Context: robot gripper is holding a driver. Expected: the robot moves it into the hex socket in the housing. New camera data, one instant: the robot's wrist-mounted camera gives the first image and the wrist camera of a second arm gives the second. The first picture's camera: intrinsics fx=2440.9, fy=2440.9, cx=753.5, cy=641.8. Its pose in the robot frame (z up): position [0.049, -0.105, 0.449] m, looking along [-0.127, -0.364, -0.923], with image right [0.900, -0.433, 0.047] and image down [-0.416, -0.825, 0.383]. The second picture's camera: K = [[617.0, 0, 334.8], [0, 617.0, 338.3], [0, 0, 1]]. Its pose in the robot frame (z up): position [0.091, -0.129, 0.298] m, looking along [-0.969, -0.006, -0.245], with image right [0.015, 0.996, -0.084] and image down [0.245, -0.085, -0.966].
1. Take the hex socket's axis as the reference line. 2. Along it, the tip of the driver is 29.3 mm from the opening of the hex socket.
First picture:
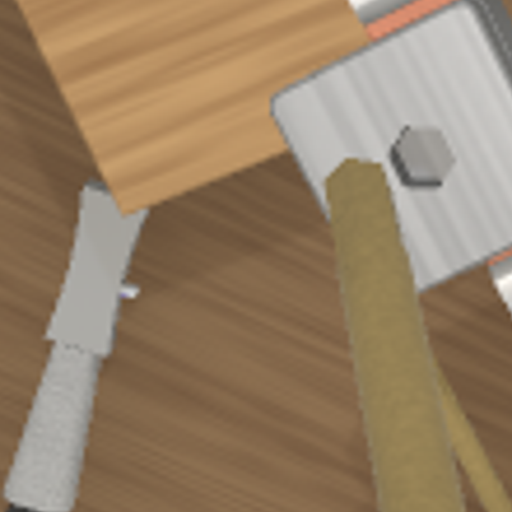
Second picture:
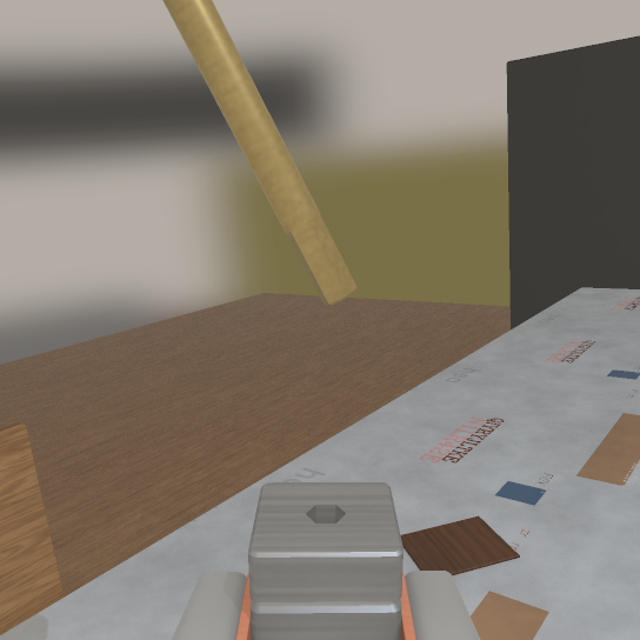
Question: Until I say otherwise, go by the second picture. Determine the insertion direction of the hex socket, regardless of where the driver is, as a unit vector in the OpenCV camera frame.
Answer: [0.00, 0.97, 0.26]

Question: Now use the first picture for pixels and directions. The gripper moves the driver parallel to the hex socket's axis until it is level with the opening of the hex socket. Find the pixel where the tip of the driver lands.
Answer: [407, 137]

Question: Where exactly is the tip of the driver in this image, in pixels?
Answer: [357, 184]

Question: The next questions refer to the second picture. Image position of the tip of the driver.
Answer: [341, 297]

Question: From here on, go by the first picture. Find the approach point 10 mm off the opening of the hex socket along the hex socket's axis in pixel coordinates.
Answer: [407, 173]

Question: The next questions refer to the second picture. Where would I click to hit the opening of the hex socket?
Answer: [325, 513]

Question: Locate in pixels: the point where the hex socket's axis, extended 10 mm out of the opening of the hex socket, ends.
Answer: [325, 444]

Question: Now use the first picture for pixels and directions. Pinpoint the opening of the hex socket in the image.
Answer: [421, 158]

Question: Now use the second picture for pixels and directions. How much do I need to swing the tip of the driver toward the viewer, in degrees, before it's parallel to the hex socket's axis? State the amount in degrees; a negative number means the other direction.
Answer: 1

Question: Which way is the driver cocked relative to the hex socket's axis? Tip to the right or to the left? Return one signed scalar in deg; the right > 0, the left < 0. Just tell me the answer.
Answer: 27

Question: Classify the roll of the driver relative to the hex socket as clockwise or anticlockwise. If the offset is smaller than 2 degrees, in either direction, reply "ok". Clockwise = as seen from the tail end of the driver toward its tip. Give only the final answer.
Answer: Clockwise

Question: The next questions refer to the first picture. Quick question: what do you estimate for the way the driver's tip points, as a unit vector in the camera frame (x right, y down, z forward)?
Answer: [-0.22, -0.66, 0.72]

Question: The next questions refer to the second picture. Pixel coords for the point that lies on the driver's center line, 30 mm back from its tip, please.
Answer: [218, 59]

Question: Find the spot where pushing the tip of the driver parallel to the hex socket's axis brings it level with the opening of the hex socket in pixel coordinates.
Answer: [340, 512]
